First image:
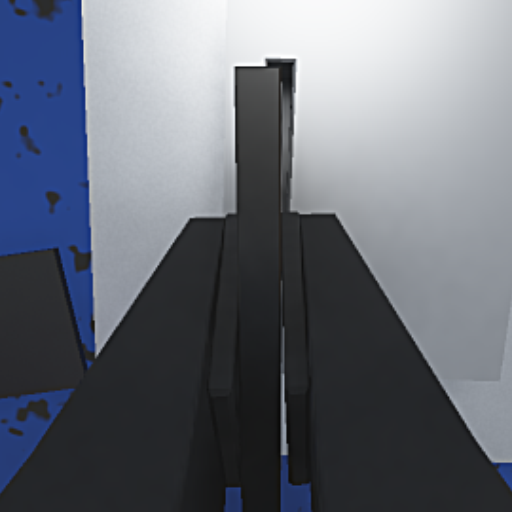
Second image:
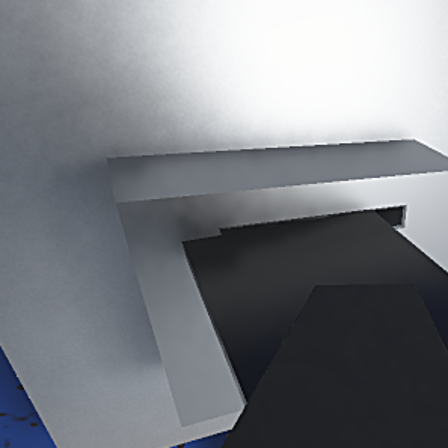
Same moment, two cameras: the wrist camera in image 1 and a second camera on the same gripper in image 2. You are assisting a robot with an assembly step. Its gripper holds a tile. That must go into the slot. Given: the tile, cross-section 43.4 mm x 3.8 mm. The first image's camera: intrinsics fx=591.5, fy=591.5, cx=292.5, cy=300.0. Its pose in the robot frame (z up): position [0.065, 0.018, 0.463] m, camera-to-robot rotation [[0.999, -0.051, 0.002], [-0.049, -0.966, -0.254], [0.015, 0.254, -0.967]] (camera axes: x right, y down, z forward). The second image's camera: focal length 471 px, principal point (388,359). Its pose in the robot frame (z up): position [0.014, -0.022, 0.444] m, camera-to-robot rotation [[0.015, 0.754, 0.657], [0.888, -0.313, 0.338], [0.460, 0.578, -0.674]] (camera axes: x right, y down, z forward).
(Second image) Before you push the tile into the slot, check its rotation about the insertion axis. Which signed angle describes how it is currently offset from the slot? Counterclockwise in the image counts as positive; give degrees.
+2°

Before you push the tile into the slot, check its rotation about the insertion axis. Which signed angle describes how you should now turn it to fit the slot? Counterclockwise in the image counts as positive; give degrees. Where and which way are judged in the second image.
-2°

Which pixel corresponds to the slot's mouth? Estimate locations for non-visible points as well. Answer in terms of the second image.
(320,228)

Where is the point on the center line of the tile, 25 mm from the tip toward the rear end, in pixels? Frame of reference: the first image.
(270,246)

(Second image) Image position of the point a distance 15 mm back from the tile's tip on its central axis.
(308,261)

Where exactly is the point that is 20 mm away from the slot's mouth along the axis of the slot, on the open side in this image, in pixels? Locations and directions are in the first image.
(274,189)

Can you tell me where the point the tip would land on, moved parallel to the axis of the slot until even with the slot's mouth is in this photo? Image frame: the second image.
(284,231)

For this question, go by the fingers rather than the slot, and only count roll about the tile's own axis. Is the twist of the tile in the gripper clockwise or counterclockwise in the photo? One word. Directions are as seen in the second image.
clockwise

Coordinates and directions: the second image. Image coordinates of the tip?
(285,232)

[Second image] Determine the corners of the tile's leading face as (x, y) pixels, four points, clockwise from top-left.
(181,241), (371,209), (371,224), (186,258)

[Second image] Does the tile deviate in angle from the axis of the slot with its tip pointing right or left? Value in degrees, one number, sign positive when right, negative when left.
0

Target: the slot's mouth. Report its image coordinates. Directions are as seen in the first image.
(275,182)

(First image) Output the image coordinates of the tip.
(273,225)

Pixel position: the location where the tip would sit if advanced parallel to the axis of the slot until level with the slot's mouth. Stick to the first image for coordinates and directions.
(273,225)

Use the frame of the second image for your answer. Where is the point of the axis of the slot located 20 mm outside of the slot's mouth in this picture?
(355,266)
